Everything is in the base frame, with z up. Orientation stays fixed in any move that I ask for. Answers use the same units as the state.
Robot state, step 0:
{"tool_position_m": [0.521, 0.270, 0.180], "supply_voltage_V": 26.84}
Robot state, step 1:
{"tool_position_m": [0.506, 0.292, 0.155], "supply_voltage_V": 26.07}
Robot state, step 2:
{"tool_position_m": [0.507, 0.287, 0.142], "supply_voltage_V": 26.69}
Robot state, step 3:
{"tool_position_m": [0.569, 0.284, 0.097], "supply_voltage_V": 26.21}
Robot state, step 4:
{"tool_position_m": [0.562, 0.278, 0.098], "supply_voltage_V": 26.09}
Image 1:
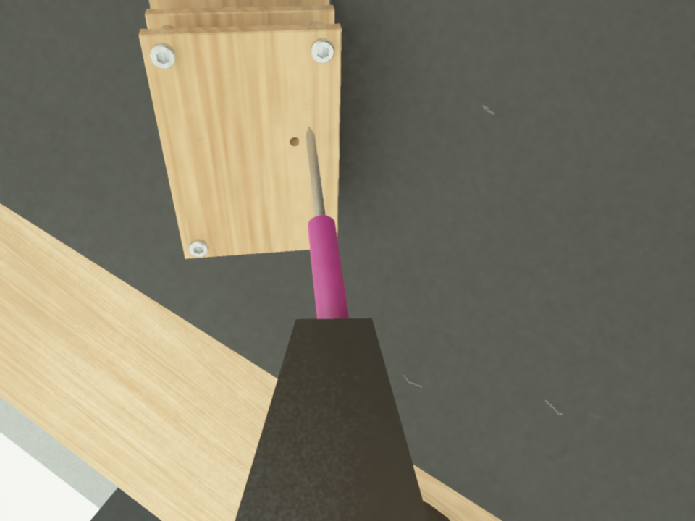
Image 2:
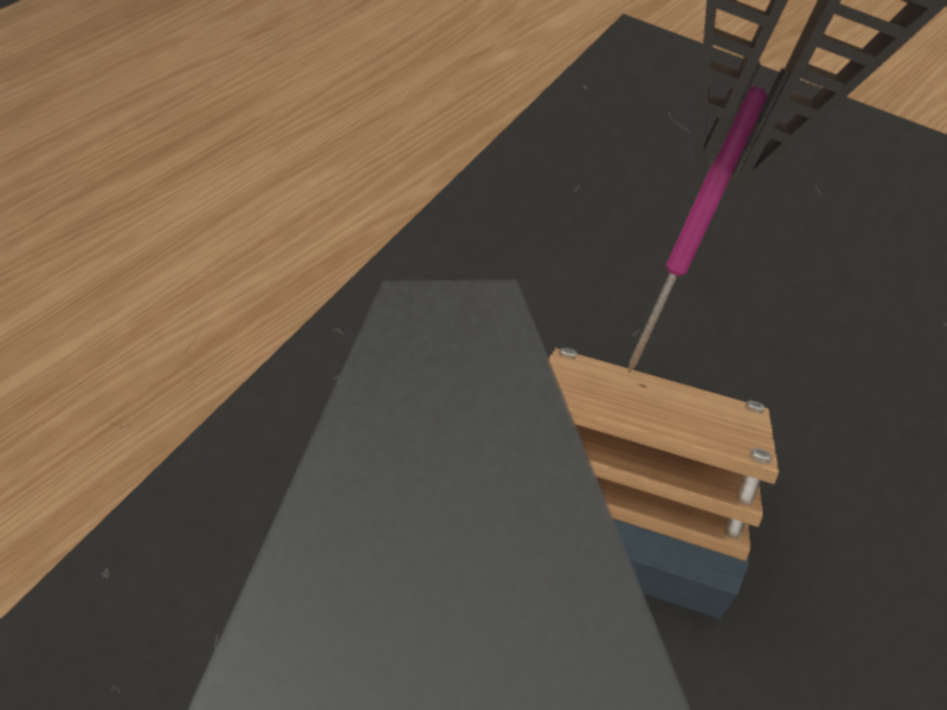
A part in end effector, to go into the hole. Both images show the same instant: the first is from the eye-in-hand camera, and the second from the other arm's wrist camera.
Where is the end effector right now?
[0.562, 0.278, 0.098]

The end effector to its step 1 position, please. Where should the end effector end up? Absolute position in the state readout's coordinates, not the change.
[0.506, 0.292, 0.155]
